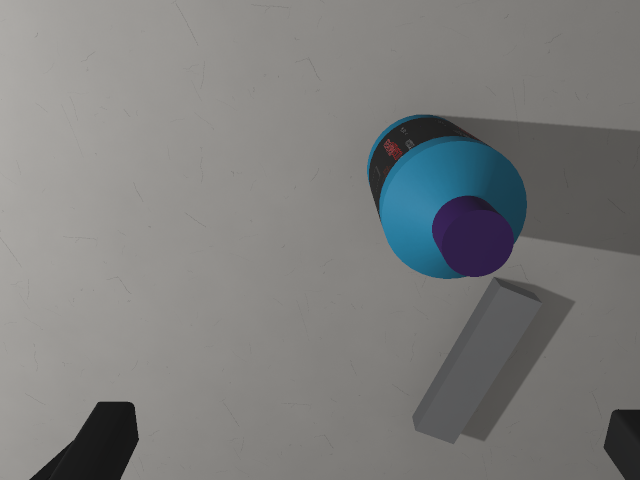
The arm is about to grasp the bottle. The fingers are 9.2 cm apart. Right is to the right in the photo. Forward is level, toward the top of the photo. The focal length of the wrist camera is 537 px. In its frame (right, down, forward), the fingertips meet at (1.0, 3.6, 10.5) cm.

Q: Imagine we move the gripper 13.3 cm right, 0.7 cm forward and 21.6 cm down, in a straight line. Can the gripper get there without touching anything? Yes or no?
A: No
